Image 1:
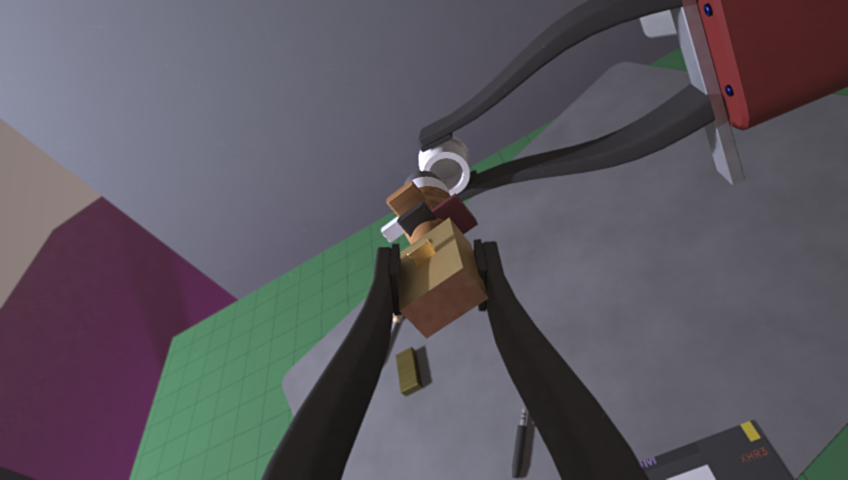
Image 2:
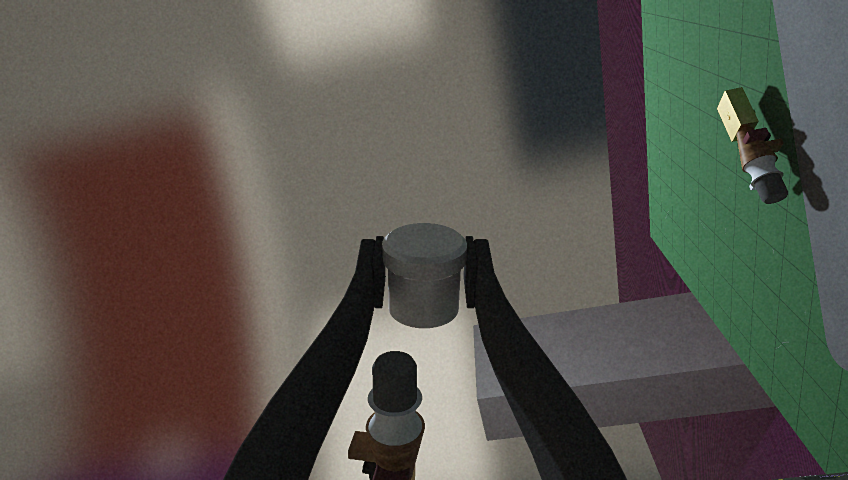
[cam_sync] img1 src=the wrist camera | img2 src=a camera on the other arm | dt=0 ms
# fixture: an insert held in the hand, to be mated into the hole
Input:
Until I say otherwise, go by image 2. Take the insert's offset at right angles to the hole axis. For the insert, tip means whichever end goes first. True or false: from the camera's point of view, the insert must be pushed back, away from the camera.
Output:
False
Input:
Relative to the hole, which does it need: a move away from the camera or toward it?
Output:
toward
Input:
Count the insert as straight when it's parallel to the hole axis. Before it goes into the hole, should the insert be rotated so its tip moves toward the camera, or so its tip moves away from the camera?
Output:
It should be rotated so its tip moves toward the camera.
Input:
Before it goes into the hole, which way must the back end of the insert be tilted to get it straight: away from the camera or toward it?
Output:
The back end must be tilted 4° away from the camera.
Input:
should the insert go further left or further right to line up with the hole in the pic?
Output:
further right
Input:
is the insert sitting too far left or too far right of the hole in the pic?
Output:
too far left
